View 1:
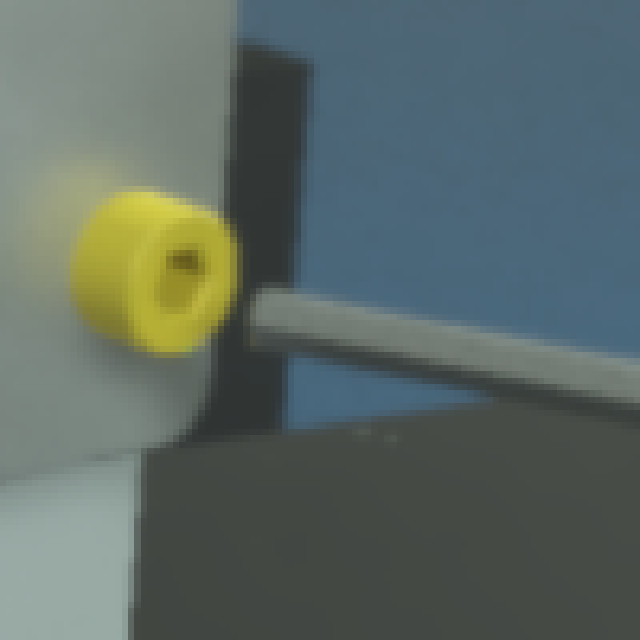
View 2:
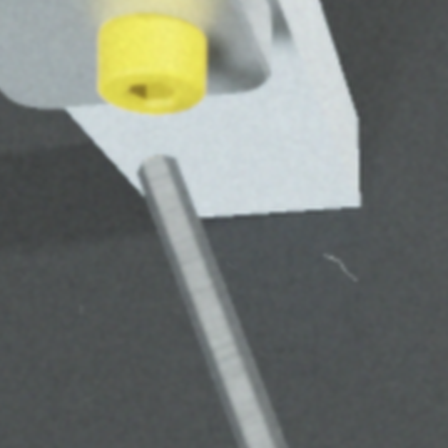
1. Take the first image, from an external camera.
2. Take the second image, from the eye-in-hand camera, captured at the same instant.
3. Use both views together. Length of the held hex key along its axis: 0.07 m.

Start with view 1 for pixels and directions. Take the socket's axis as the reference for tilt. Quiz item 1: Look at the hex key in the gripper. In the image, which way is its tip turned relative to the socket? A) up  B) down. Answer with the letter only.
B

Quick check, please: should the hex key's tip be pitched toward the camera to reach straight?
No

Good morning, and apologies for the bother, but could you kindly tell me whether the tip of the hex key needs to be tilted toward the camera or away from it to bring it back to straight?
Away

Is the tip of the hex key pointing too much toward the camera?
Yes
